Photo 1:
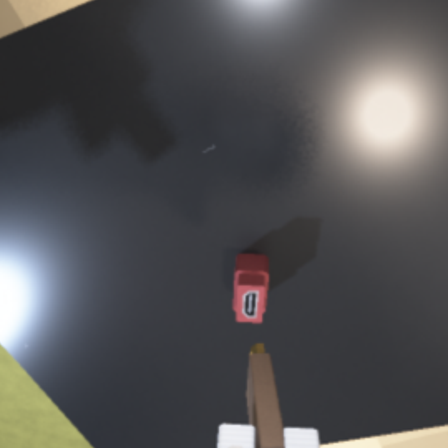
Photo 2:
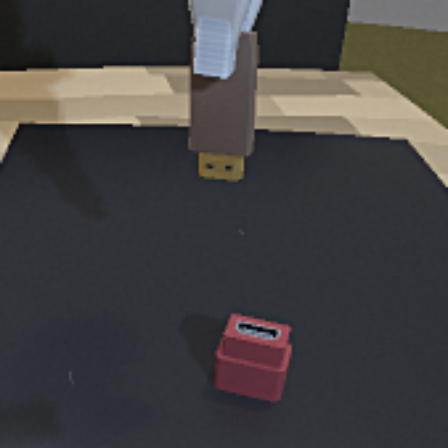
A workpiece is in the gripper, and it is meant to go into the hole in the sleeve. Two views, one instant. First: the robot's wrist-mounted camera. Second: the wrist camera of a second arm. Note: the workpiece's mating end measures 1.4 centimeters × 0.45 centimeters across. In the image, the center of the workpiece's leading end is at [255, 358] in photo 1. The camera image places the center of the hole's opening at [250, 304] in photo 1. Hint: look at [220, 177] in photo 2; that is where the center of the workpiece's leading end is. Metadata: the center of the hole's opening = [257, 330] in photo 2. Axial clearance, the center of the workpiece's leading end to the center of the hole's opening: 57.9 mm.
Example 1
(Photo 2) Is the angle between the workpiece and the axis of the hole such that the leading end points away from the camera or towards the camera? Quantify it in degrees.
Towards, 5.9°

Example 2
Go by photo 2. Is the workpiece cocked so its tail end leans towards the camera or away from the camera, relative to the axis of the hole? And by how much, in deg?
Away, 5.9°

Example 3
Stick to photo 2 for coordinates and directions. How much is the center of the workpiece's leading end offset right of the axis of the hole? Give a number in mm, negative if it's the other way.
-19

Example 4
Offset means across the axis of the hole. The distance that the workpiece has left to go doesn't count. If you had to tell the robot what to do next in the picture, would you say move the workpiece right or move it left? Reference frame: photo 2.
I'd say move it right.

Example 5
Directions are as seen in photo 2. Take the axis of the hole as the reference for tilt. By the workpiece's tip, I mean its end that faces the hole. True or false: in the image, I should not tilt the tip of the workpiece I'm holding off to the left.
False

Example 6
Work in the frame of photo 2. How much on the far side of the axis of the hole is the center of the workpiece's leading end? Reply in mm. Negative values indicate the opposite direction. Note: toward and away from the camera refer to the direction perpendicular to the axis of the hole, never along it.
5

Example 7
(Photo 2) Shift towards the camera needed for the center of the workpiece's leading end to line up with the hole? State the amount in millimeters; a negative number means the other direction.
5
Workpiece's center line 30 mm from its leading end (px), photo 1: [264, 420]
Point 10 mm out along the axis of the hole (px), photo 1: [249, 317]
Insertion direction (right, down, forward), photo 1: [0.03, -0.63, 0.78]
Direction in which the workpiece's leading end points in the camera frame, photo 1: [-0.07, -0.56, 0.82]
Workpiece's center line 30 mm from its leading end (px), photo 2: [223, 86]
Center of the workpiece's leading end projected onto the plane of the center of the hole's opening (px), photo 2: [207, 315]
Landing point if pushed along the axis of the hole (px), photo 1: [257, 271]

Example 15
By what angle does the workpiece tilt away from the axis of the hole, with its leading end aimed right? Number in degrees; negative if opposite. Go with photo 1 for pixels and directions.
-5.4

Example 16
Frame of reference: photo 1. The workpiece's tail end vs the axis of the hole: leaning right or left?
Right
